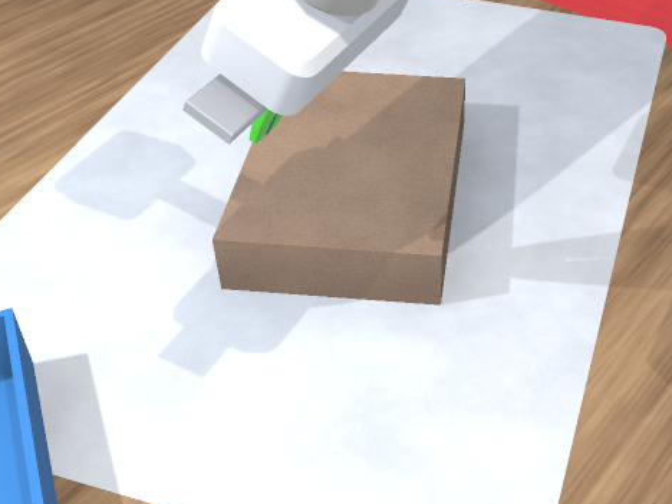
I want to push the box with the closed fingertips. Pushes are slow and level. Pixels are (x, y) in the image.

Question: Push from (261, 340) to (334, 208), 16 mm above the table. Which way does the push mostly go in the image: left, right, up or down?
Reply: up

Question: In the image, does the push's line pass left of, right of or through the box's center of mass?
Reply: Through it

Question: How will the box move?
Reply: It slides along with almost no turn.
